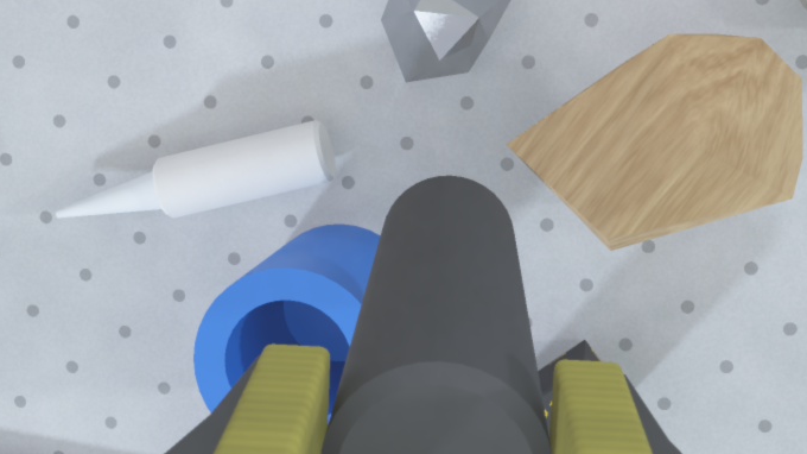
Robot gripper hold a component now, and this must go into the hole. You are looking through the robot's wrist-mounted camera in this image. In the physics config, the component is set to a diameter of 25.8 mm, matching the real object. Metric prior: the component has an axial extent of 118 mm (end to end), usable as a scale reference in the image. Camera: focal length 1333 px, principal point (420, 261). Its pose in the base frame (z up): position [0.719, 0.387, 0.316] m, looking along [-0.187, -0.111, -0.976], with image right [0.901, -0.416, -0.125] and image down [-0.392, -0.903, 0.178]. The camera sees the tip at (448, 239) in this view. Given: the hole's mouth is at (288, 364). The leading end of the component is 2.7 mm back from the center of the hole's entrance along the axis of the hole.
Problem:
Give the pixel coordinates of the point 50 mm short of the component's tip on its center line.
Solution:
(444, 309)
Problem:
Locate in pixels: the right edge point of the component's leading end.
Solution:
(504, 239)
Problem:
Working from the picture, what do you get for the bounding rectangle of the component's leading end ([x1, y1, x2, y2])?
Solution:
[392, 183, 504, 293]
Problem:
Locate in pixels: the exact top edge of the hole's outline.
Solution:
(287, 300)
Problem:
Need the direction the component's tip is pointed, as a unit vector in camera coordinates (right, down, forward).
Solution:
[0.03, -0.24, 0.97]
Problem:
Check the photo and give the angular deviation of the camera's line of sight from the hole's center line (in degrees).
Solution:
19°
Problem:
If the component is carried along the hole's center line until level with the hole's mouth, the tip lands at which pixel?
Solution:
(449, 236)
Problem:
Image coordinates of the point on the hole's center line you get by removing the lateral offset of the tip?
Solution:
(285, 367)
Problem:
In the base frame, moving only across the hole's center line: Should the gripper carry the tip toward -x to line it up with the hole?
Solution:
Yes
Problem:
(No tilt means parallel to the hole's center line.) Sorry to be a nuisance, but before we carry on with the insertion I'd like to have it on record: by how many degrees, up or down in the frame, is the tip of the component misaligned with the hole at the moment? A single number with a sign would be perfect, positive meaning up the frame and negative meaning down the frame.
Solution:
+3°
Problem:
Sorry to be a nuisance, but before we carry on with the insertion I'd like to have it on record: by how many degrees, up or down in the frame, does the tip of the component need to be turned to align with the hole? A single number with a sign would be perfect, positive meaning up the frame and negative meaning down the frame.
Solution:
-3°
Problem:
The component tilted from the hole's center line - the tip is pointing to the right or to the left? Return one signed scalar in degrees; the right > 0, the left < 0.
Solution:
-5
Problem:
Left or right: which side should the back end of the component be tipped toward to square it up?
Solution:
Left
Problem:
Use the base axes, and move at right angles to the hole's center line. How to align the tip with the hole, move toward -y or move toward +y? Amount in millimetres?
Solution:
-y, 10.6 mm
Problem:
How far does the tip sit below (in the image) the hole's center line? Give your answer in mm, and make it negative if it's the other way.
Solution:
-26.8
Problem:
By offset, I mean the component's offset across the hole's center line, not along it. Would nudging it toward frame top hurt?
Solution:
Yes
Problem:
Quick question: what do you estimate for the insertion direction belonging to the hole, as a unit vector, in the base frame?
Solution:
[0.00, 0.00, -1.00]
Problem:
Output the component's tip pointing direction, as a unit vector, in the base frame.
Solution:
[-0.06, 0.09, -0.99]
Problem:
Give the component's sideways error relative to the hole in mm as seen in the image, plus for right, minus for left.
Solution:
+32.8 mm
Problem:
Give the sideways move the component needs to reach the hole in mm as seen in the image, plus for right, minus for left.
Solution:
-32.8 mm
